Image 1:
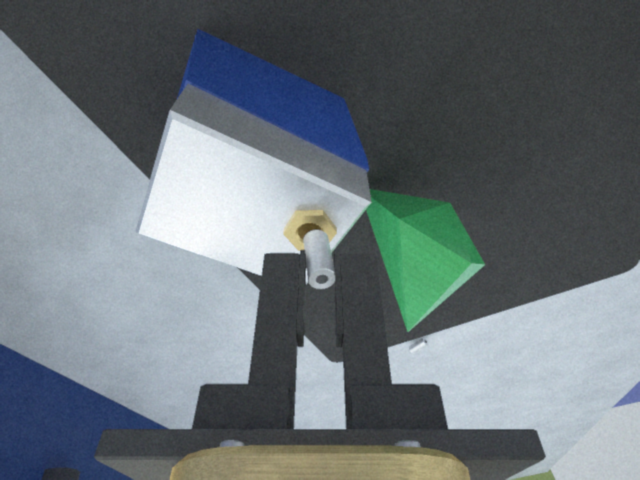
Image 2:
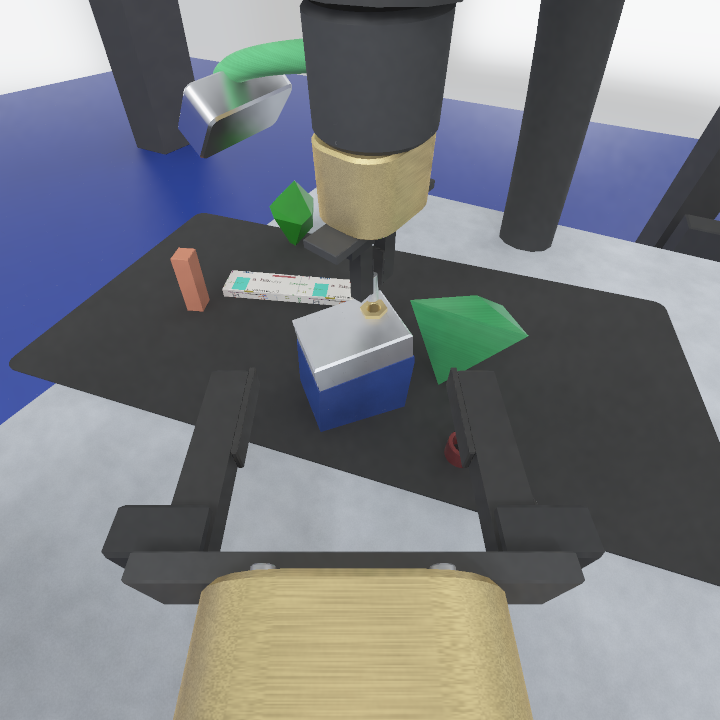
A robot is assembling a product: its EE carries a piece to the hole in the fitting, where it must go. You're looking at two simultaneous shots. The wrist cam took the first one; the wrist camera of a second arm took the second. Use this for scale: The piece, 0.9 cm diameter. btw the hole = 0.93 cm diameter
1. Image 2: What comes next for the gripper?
Swing the piece's tail end 6.9° toward the camera, pivoting on its tip. Move the piece 3.3 mm toward the camera. Then guide it straight in.
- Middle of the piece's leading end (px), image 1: (316, 240)
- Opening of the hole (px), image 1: (309, 233)
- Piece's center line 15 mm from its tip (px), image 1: (320, 269)
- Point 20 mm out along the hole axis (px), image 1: (308, 273)
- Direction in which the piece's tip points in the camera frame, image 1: [-0.10, -0.63, 0.77]
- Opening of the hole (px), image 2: (373, 307)
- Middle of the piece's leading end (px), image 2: (372, 298)
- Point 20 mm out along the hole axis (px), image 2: (371, 286)
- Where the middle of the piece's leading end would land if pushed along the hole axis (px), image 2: (373, 304)
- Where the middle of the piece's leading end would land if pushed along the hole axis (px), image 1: (316, 229)
